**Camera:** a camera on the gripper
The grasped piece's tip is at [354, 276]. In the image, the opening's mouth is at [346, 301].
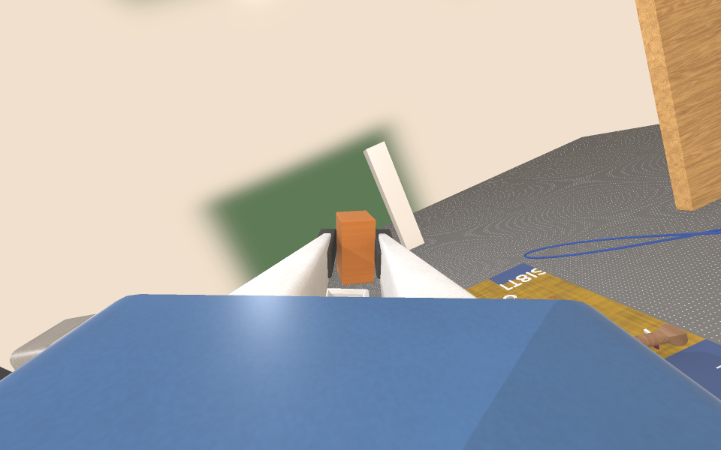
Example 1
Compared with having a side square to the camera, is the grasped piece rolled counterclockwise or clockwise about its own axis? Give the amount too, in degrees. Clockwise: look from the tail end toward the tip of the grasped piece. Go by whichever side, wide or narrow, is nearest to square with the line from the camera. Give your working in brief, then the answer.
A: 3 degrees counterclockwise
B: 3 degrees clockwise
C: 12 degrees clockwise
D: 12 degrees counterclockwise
Across its tip, its midline runs from [340, 278] to [368, 275]
Square to the camera, that would run from [340, 276] to [369, 276]
So it's rolled about 12° counterclockwise
Final answer: D
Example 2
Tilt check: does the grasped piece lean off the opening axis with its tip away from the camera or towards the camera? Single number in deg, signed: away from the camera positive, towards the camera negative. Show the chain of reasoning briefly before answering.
If it were straight, the grasped piece would be seen about 61° from end-on
It's seen about 61° from end-on
Its tail end leans 61 - 61 = 0°
Final answer: 0
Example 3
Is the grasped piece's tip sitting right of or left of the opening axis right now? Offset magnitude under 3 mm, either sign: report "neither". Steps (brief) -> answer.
Tip at [354, 276], opening at [346, 301]
Gap along the axis ≈ 11.2 mm
Pushed straight in, it lands at [354, 295]
Its miss has a component of 8.2 px right
Scale that way ≈ 1.91 px/mm
Offset = 8.2 / 1.91 = 4.3 mm
Final answer: Right
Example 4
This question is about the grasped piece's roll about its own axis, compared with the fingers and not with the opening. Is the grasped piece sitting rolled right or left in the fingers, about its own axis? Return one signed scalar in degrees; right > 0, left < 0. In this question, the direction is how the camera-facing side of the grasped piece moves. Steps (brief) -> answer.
Across its tip, its midline runs from [340, 278] to [368, 275]
Square in the fingers, that would run from [340, 276] to [369, 276]
So it's rolled about 13° right
Final answer: 13
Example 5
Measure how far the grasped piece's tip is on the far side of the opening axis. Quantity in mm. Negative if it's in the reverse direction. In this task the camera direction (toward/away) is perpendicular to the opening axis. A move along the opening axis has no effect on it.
5.5
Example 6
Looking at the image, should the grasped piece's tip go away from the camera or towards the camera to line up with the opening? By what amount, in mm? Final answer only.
5.5 mm towards
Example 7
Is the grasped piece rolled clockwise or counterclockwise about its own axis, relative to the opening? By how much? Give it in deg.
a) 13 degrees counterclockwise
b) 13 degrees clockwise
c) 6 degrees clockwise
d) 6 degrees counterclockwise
a
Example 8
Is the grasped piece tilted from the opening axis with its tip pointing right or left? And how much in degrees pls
1 degree right
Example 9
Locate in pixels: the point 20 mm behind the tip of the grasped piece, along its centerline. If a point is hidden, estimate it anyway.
[354, 240]
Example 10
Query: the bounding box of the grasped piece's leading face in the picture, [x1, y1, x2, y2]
[338, 268, 372, 285]
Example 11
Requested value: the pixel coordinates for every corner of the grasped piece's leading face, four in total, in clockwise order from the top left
[338, 271], [365, 268], [372, 282], [343, 285]
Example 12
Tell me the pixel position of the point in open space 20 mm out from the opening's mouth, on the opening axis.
[346, 266]
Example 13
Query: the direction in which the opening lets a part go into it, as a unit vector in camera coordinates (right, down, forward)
[-0.02, 0.95, 0.31]
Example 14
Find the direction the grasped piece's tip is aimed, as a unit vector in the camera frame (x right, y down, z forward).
[0.00, 0.95, 0.31]
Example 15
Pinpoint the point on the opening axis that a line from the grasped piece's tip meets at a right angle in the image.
[346, 281]
